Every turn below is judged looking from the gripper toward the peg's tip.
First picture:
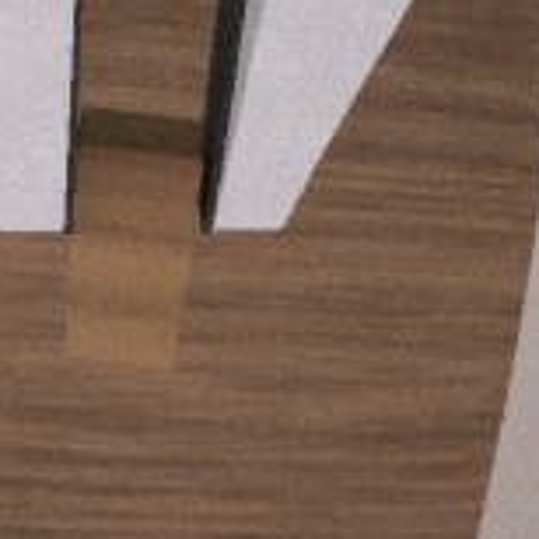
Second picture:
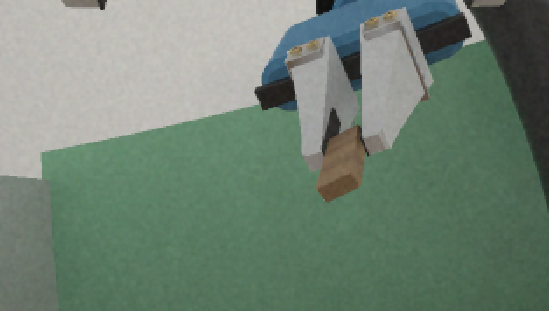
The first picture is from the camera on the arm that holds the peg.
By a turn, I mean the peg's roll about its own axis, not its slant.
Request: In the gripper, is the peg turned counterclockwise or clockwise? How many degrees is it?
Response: 11.1 degrees clockwise
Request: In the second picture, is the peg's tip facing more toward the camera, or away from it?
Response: Toward
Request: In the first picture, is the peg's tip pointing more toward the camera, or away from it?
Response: Away
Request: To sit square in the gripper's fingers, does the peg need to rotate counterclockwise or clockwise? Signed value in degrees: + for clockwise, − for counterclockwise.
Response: -11.1
